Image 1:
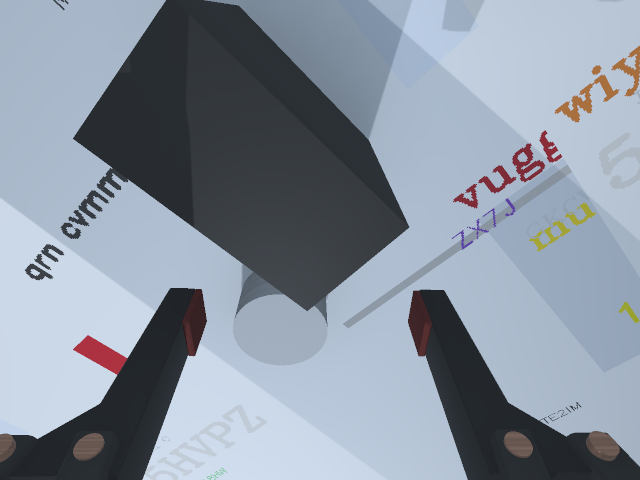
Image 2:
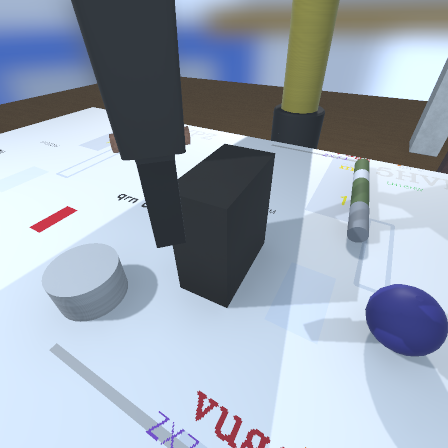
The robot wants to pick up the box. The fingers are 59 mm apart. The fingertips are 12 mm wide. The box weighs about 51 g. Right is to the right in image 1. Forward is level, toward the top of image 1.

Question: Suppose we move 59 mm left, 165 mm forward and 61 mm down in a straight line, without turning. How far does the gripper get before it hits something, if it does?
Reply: About 22 mm
